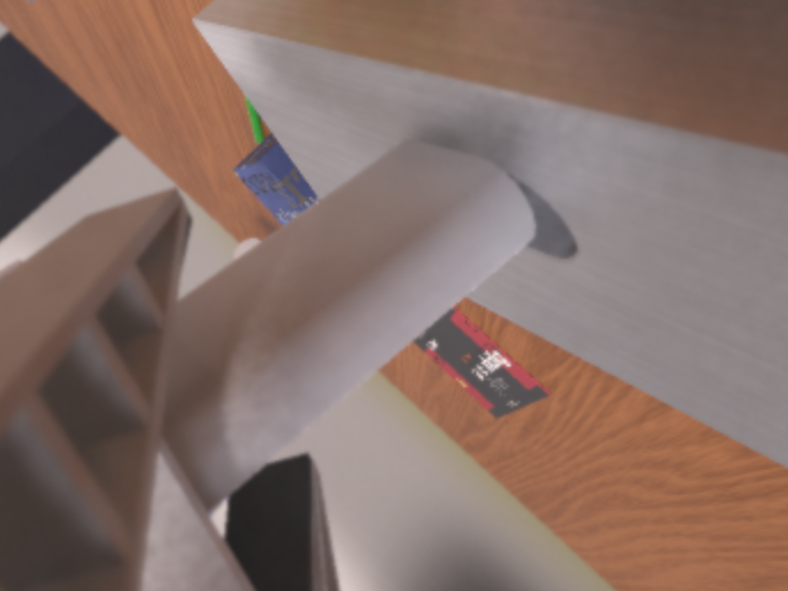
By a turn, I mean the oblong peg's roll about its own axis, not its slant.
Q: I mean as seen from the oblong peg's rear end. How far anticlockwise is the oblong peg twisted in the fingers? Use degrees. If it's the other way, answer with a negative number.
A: +4
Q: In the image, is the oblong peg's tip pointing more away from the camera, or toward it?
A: Away
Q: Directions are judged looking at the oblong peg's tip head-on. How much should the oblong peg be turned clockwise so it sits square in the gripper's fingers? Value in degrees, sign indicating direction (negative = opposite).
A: -4
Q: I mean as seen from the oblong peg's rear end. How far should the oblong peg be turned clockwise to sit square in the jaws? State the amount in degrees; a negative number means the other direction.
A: +4
